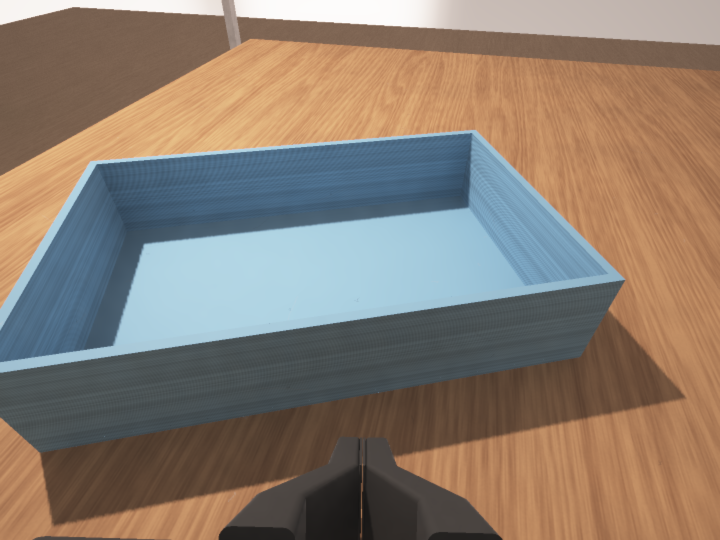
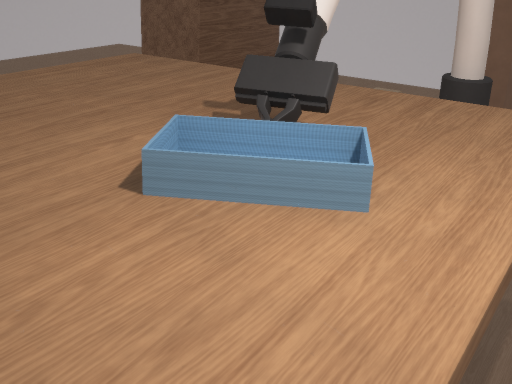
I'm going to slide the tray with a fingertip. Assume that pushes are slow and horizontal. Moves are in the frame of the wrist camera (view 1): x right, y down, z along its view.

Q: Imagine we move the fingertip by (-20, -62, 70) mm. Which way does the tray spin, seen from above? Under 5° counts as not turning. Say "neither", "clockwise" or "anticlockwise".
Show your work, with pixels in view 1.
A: The push goes from (362, 474) to (319, 268).
In view 1, it goes mostly up.
The center of mass is at (314, 263). Projected to the push's height, it's at (313, 257).
The push's line passes through the center of mass.
Pushing up, through the center of mass, slides it with almost no turn.
Answer: neither
